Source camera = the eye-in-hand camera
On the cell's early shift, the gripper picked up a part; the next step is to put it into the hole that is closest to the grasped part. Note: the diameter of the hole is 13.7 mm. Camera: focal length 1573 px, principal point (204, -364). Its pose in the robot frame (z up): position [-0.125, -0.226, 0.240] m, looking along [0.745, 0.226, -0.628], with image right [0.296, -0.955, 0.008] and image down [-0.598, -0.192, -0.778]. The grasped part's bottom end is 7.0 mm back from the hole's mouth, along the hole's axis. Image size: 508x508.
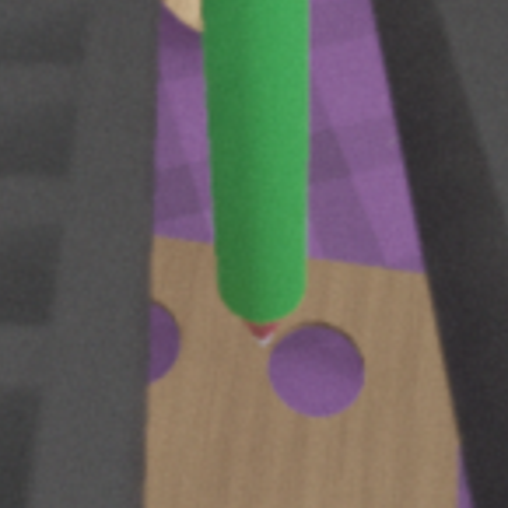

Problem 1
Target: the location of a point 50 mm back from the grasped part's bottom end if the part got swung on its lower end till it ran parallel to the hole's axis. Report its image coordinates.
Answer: (276, 130)

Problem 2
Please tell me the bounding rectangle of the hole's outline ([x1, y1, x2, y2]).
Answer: [267, 320, 365, 416]

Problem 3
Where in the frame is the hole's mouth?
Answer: (316, 367)

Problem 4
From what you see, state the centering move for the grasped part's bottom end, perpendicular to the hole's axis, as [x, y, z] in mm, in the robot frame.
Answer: [2.2, -7.4, 0.0]

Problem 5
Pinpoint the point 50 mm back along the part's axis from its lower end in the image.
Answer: (257, 125)

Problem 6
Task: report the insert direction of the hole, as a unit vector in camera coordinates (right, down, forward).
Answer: [-0.01, 0.78, 0.63]

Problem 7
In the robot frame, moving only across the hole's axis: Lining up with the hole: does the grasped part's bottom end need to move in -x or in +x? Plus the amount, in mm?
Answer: +x, 2.2 mm

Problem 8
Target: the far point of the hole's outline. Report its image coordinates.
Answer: (319, 320)

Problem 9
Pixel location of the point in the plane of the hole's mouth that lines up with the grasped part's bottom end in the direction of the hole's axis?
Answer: (261, 366)

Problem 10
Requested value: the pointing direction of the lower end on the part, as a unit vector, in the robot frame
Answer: [0.00, -0.05, -1.00]

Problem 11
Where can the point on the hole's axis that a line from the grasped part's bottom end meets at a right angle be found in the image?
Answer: (319, 342)

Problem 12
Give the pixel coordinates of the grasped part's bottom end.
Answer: (262, 341)

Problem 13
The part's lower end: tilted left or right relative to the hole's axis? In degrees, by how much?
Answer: Right, 2.6°
